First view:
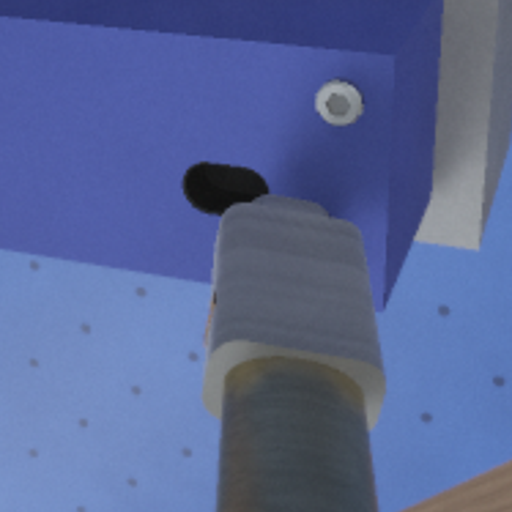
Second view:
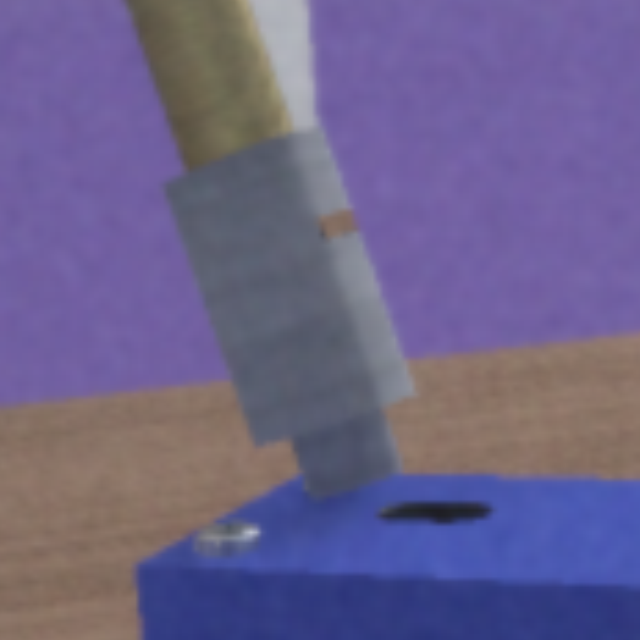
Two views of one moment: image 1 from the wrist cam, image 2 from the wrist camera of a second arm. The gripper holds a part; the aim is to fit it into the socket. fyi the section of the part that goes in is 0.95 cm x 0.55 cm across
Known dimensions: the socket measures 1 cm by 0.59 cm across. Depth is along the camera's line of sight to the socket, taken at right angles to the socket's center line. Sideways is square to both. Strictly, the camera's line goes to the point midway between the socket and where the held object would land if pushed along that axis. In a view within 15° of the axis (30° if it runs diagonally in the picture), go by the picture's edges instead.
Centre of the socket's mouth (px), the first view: (225, 190)
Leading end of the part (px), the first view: (287, 218)
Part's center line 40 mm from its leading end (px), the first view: (296, 466)
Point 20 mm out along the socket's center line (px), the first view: (156, 274)
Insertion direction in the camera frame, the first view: [0.30, -0.33, 0.89]
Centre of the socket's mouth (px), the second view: (434, 511)
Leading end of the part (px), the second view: (357, 485)
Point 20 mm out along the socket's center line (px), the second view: (418, 284)
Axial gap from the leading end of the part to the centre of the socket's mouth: 1.8 mm
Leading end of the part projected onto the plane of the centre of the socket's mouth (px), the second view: (359, 504)
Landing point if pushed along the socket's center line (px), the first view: (292, 211)
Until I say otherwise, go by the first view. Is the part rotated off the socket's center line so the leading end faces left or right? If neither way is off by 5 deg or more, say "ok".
Left
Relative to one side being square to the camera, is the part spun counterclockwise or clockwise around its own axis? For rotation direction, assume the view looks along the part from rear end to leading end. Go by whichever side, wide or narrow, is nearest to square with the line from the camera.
Clockwise
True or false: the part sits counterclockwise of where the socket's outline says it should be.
False.
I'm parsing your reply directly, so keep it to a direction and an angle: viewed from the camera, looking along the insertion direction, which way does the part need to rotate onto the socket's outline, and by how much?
counterclockwise 12°
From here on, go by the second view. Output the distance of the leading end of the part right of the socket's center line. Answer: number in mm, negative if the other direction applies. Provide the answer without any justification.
-6.4
